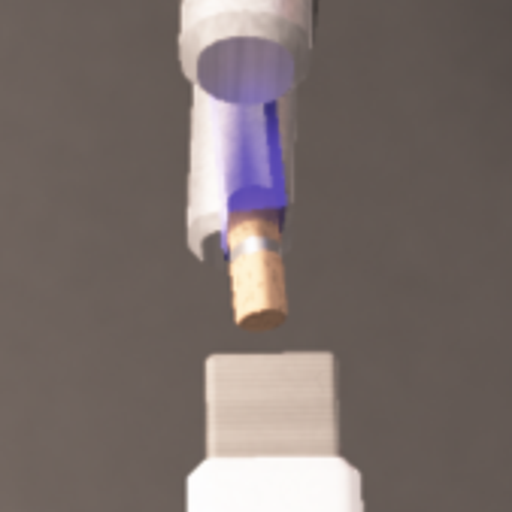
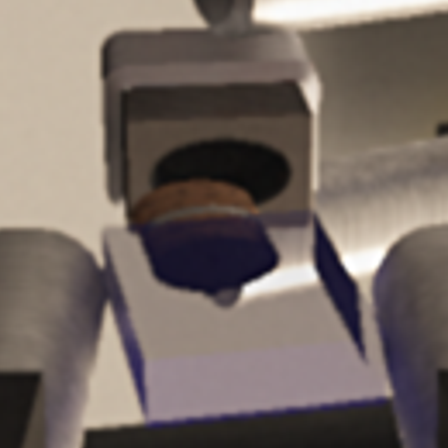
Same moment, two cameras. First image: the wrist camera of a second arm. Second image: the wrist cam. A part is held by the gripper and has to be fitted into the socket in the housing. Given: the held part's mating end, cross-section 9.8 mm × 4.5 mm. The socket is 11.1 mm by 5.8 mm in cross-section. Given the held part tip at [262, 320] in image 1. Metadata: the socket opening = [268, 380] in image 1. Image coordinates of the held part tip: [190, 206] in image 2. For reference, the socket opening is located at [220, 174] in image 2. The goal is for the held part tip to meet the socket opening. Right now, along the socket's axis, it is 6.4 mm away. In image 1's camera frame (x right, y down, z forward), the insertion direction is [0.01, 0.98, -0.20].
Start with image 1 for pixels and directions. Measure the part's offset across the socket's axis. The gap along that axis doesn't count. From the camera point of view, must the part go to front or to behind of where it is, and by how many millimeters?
To front, 3 mm

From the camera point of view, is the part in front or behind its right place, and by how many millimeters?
Behind, 3 mm

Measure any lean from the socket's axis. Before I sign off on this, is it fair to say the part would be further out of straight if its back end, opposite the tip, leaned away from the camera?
No

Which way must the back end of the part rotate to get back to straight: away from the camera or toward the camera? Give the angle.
Away from the camera, 7°

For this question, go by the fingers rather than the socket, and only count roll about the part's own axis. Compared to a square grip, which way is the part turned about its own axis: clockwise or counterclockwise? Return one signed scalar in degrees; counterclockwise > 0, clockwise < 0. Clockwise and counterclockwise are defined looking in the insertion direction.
-1

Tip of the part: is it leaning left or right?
Right.

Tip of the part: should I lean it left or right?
Left.

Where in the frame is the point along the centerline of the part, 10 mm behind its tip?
[251, 209]

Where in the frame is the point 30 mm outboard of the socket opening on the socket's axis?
[260, 57]

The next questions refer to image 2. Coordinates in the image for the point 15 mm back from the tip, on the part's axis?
[227, 291]

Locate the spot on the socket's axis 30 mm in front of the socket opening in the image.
[255, 322]

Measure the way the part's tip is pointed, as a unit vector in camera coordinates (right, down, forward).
[-0.16, -0.41, 0.90]

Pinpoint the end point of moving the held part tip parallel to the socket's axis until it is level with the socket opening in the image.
[185, 179]

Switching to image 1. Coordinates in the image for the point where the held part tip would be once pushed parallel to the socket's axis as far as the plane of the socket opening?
[264, 390]

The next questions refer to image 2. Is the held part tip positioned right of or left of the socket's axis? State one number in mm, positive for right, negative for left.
-3

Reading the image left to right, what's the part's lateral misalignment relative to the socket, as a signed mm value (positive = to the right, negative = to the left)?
-3 mm
